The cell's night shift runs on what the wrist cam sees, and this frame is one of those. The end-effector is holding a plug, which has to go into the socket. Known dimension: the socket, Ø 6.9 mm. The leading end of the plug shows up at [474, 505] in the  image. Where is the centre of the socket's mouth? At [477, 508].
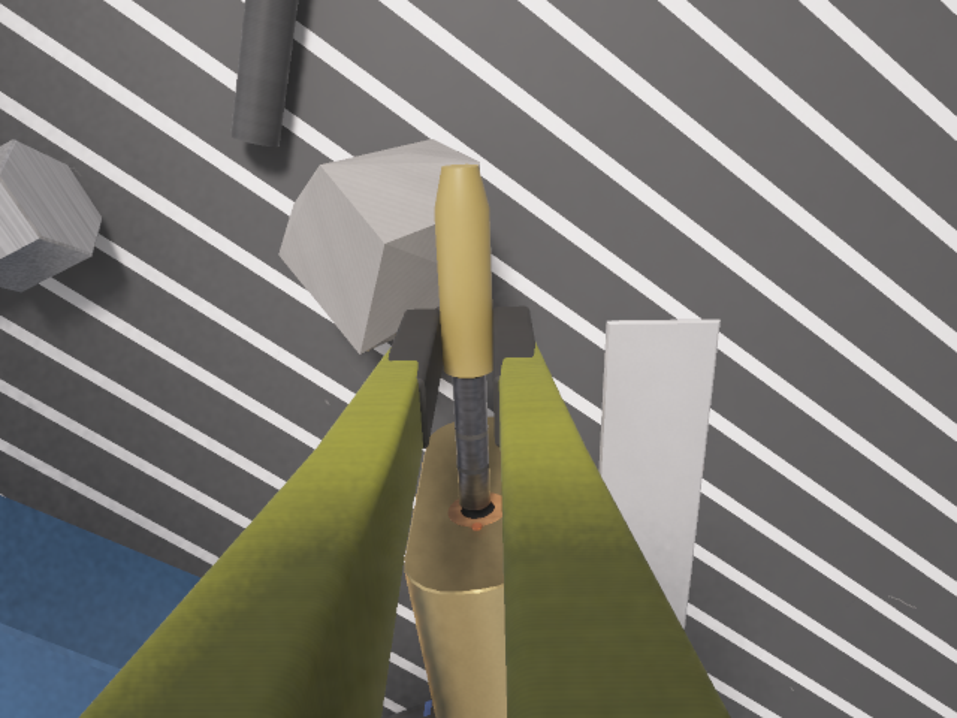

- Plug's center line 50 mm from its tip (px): [464, 261]
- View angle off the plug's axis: 56°
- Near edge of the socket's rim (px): [479, 518]
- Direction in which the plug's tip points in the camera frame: [0.04, 0.93, 0.37]
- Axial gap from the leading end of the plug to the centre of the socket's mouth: 0.4 mm
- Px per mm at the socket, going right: 5.0

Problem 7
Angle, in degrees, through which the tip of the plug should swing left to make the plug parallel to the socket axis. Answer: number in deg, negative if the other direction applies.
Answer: -6

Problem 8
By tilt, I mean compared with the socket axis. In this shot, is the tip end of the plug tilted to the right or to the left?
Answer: It's tilted to the left.
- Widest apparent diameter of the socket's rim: 34 px
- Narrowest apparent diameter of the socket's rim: 19 px

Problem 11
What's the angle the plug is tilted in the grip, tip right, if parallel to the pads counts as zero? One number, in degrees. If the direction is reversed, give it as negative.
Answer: 0

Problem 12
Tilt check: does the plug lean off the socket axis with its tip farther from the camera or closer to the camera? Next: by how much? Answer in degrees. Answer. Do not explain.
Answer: Farther, 1°
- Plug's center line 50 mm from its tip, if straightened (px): [435, 263]
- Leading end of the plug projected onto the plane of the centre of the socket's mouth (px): [475, 506]

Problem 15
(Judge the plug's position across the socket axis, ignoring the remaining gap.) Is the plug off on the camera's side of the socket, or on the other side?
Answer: the other side
